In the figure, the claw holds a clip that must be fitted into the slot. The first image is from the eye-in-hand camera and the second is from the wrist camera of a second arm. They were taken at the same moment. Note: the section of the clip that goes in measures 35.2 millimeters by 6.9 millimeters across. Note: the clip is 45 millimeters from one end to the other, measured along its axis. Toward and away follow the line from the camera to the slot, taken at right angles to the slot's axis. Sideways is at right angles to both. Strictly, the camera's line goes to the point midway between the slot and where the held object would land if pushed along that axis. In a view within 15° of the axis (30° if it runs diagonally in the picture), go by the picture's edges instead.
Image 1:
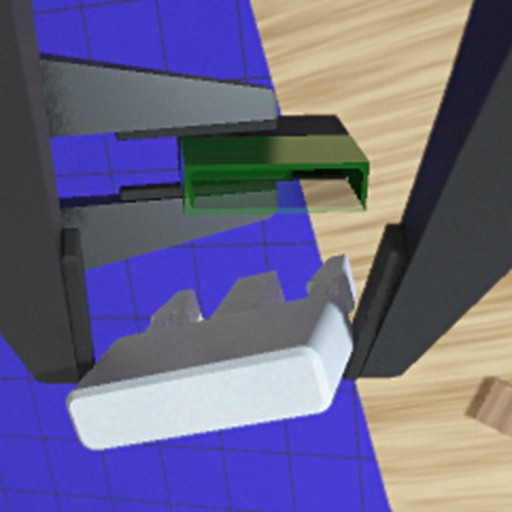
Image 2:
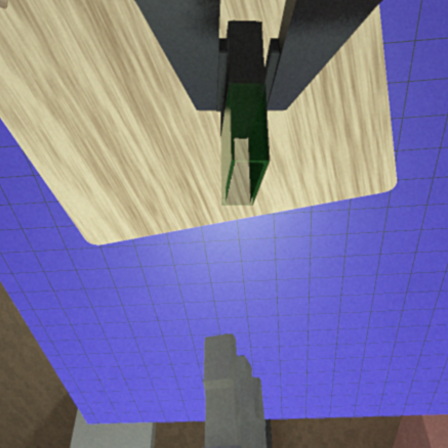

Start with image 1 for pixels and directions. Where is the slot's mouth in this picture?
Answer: (276, 189)
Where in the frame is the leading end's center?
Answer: (263, 292)
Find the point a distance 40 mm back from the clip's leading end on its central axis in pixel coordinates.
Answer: (201, 388)
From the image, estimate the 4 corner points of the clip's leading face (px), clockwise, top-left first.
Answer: (174, 292), (346, 253), (356, 291), (186, 327)
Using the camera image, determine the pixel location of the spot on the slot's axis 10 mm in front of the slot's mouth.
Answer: (281, 202)
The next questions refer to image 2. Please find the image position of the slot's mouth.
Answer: (243, 185)
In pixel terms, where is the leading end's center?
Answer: (234, 360)
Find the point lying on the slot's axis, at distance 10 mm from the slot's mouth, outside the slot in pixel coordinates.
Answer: (244, 217)
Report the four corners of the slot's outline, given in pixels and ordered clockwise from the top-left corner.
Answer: (235, 162), (265, 162), (249, 204), (225, 204)
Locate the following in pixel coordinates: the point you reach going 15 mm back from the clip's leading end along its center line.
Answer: (238, 427)
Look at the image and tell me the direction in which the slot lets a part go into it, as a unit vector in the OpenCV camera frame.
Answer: [0.00, -0.90, 0.43]
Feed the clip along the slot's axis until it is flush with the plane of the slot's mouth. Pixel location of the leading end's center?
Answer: (230, 176)
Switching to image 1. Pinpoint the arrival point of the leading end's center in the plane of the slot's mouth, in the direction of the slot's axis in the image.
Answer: (240, 210)
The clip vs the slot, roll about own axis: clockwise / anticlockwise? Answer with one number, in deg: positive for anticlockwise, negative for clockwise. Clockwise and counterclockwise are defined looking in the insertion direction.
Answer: 18
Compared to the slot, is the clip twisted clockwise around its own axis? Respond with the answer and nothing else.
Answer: No
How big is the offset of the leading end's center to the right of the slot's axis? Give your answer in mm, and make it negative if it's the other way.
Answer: -8.4
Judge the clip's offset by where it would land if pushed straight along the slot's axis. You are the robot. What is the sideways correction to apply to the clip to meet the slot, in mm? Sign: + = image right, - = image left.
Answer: +8.4 mm
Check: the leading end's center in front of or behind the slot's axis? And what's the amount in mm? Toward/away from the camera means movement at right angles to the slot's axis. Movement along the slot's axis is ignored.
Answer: Behind, 1.6 mm
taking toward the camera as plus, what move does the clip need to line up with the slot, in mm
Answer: +1.6 mm
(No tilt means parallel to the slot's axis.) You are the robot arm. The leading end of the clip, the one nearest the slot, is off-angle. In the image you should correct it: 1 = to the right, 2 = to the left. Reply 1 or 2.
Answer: 2
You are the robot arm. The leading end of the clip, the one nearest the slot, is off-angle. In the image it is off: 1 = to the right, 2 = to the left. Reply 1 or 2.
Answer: 1
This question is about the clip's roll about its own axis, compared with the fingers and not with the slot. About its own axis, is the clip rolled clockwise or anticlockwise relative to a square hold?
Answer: Anticlockwise
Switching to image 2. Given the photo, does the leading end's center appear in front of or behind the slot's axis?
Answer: In front
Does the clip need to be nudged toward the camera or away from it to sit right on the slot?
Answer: Away from it
